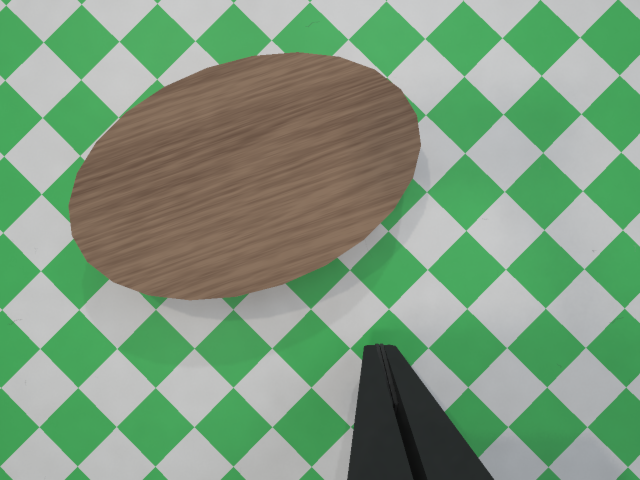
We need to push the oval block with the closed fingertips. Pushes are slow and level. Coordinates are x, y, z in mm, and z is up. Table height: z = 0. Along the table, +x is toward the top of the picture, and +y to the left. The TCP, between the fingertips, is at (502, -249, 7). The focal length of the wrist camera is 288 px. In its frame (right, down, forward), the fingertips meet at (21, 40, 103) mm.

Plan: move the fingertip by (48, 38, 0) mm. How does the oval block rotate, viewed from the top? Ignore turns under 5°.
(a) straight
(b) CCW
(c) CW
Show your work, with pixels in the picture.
The push goes from (378, 351) to (273, 216).
In the picture, it goes mostly up.
The center of mass is at (249, 180).
The push's line passes through the center of mass.
Pushing up, through the center of mass, slides it with almost no turn.
Answer: a
